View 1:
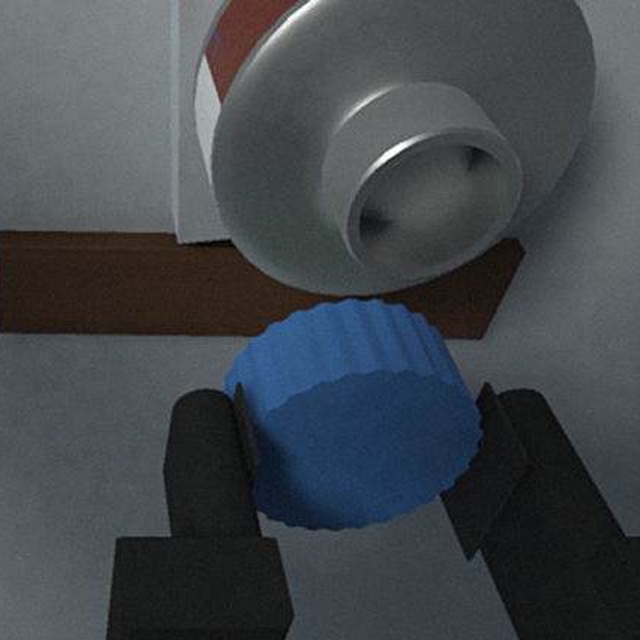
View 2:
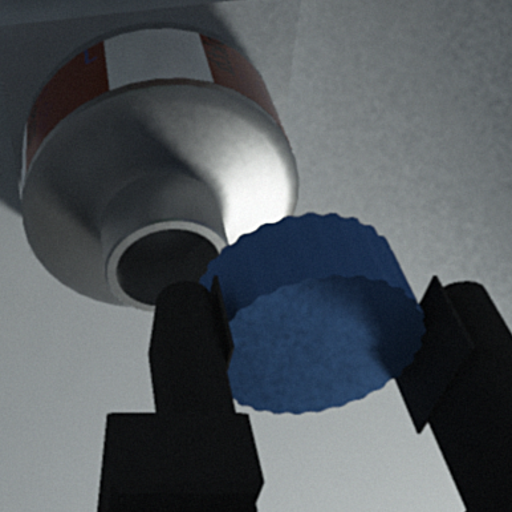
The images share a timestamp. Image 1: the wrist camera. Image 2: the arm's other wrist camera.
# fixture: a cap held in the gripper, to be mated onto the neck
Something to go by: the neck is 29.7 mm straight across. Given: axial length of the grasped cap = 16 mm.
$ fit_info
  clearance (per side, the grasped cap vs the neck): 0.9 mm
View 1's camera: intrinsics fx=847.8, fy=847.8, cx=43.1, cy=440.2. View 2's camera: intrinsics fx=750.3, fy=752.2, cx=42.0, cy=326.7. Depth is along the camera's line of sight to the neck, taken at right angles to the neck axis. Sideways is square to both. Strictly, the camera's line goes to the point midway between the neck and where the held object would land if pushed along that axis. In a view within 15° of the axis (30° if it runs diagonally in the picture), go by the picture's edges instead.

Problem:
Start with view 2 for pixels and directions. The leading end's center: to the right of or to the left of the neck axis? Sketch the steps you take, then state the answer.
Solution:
Leading end at (293, 289), neck at (168, 269)
Gap along the axis ≈ 25.6 mm
Pushed straight on, it lands at (266, 206)
Its miss has a component of 109.9 px to the right
Scale that way ≈ 4.59 px/mm
Offset = 109.9 / 4.59 = 23.9 mm
Answer: right

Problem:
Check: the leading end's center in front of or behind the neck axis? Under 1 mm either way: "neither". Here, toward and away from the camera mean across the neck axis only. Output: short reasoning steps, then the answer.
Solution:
View 2: leading end at (293, 289), neck at (168, 269)
View 1: leading end at (331, 387), neck at (431, 210)
Let g be the gap along the axis, d the offset away from view 2's camera, and s the offset to the right in view 2
s ≈ 23.9 mm
In view 2 it looks 7.9 mm out along the axis: 0.68 g + 0.73 d - 0.07 s = 7.9
In view 1 it looks 17.2 mm out along the axis: 0.62 g - 0.73 d - 0.28 s = 17.2
Solving: g = 25.7 mm, d = -10.9 mm
Answer: in front

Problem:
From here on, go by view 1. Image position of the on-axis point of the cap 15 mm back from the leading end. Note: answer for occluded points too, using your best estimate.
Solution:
(353, 453)

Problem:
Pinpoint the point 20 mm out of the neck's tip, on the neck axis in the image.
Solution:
(471, 278)

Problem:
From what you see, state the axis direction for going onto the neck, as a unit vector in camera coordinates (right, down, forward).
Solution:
[0.00, -0.73, 0.69]

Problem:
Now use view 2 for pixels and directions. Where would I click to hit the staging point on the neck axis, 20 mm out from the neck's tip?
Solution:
(178, 332)

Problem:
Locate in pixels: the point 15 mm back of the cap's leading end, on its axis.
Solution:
(312, 347)

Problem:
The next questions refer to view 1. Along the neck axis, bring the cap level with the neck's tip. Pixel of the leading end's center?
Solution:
(299, 295)

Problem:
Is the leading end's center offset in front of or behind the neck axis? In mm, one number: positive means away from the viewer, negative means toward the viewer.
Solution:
4.8

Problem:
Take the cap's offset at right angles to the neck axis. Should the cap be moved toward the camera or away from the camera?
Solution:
toward the camera
